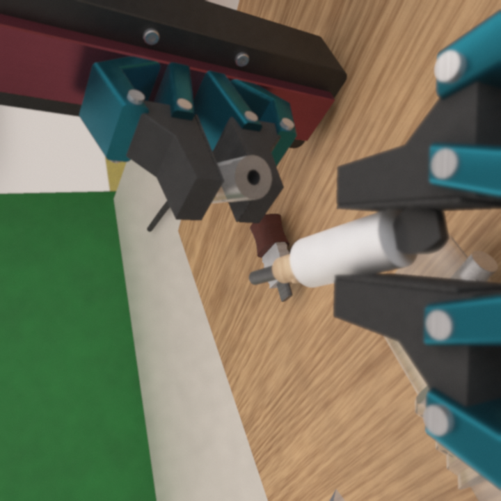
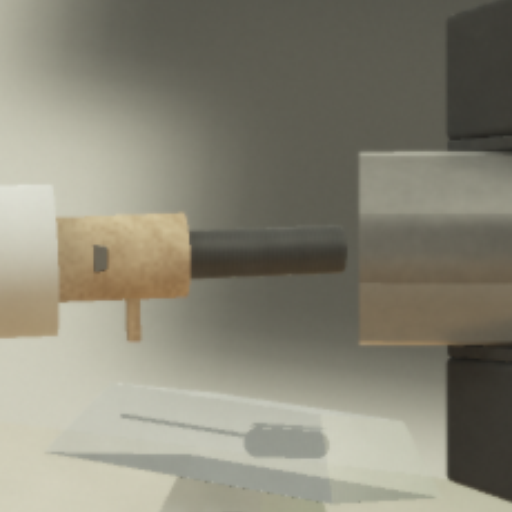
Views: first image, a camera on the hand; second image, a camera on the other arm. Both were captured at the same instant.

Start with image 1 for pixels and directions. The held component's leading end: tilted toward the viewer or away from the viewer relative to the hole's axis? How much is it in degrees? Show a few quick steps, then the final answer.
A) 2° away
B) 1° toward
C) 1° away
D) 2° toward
If it were straight, the held component would be seen about 34° from end-on
It's seen about 36° from end-on
Its back end leans 36 - 34 = 2° away from the viewer, so its leading end points toward the viewer
Answer: D
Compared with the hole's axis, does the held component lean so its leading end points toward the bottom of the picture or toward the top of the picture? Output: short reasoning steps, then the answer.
Leading end at (254, 278)
50 mm back along its center line: (397, 237)
If it were straight, that would be at (394, 298)
The difference has a component of 59.7 px toward the top of the picture
At about 5.06 px/mm, that's 59.7 / 5.06 = 11.8 mm
Its back end leans asin(11.8 / 50) = 14° that way, so its leading end points toward the bottom of the picture
Answer: Down
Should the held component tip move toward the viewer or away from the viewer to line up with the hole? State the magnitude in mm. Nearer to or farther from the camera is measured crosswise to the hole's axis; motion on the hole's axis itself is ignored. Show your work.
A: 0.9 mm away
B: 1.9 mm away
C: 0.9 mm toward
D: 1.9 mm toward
Image 1: leading end at (254, 278), hole at (253, 177)
Image 2: leading end at (341, 249), hole at (359, 248)
Let g be the gap along the axis, d the offset away from image 1's camera, and s the offset downward in image 1
s ≈ 28.1 mm
In image 1 it looks -4.2 mm out along the axis: 0.55 g + 0.82 d - 0.15 s = -4.2
In image 2 it looks 1.4 mm out along the axis: 1.0 g = 1.4
Solving: g = 1.4 mm, d = -0.9 mm
Answer: A
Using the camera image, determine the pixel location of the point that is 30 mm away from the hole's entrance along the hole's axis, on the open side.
(325, 165)
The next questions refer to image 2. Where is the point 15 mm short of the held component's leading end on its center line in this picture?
(158, 256)
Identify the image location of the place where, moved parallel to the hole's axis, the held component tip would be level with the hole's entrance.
(358, 249)
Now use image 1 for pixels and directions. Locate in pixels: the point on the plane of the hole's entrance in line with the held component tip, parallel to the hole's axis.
(251, 277)
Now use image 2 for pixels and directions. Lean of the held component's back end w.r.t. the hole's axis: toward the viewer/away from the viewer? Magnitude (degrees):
Toward, 14°
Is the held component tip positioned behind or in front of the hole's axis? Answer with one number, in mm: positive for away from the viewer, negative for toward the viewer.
28.1
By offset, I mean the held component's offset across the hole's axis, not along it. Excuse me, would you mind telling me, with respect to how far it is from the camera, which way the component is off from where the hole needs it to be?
Too far from the camera
